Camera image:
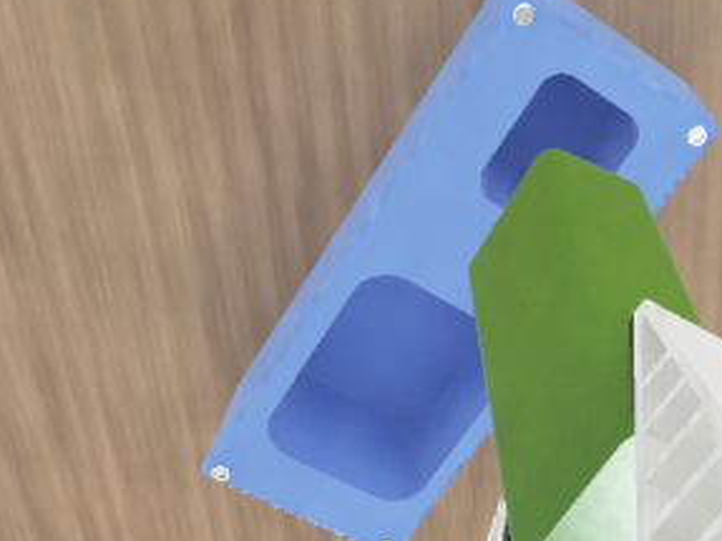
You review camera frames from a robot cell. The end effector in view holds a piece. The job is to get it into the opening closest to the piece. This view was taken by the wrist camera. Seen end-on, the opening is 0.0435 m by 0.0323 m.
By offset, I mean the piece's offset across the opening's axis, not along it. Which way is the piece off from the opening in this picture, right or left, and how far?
Left, 4.6 mm
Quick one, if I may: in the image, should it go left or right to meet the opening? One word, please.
right
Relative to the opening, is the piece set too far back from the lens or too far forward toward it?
Too far forward toward the lens, 4.1 mm.
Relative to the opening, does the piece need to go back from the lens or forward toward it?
Back from the lens, 4.1 mm.
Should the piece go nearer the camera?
No
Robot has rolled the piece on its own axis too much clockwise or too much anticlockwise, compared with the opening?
anticlockwise
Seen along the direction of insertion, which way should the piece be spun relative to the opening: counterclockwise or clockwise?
It should be spun clockwise.
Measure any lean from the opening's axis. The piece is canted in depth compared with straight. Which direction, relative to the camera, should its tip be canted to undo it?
Away from the camera
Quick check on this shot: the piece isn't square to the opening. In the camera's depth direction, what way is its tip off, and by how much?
Toward the camera, 13°
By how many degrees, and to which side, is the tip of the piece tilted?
4° to the left
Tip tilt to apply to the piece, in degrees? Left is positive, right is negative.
-4°
